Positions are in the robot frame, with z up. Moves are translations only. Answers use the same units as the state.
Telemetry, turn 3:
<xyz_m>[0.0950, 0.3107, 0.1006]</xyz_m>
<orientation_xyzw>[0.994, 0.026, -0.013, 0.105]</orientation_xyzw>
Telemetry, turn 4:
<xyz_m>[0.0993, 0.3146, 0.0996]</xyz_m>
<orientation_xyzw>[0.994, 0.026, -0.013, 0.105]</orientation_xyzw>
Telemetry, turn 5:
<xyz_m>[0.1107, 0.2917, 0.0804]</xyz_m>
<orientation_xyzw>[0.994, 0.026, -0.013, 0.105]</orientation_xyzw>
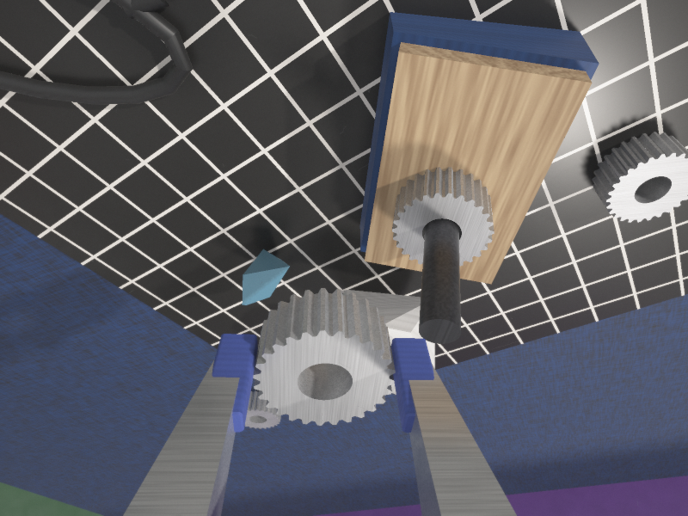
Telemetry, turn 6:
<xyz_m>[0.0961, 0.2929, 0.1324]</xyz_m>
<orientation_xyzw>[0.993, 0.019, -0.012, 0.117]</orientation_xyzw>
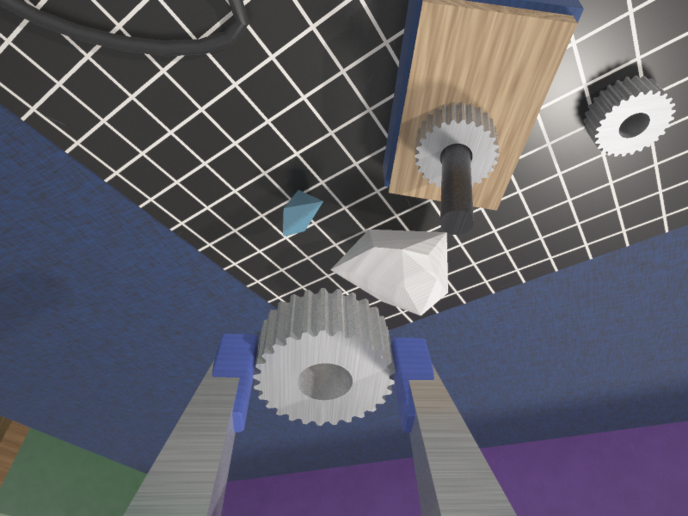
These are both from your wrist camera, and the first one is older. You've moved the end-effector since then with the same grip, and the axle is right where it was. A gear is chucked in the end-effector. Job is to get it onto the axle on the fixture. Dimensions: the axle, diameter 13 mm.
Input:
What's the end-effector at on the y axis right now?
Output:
0.2929
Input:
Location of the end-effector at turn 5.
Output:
[0.1107, 0.2917, 0.0804]
